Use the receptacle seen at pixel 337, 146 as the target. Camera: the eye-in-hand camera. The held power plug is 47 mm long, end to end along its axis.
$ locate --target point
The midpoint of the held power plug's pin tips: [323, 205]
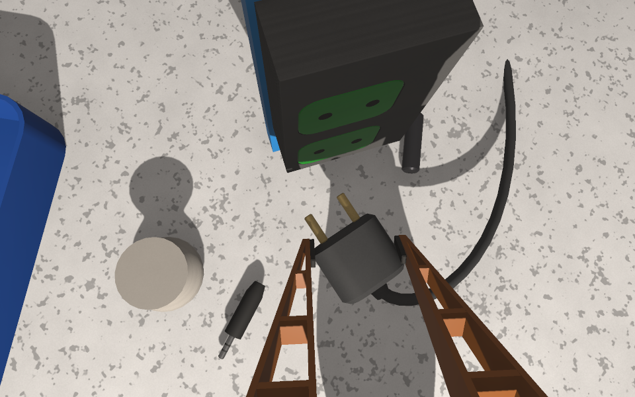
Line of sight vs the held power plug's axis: 89°

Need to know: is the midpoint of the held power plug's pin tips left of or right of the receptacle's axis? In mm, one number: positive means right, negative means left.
-15

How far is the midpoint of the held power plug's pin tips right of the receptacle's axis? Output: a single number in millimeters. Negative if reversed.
-15
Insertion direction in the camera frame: [-0.30, -0.94, 0.17]
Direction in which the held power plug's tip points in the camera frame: [-0.55, -0.83, 0.04]
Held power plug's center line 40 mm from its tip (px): [369, 273]

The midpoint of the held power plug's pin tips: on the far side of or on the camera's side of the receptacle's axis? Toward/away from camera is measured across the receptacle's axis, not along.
Far side

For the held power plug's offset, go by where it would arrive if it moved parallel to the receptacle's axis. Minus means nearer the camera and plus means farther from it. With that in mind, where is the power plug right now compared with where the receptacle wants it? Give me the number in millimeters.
+7 mm
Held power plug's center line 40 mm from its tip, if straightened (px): [349, 284]
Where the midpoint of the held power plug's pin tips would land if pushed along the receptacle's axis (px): [309, 159]
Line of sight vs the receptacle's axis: 74°

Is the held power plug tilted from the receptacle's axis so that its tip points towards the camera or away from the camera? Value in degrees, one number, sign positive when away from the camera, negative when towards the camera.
-8

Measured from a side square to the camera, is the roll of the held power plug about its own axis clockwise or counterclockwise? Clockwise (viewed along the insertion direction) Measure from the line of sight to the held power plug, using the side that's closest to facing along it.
Clockwise
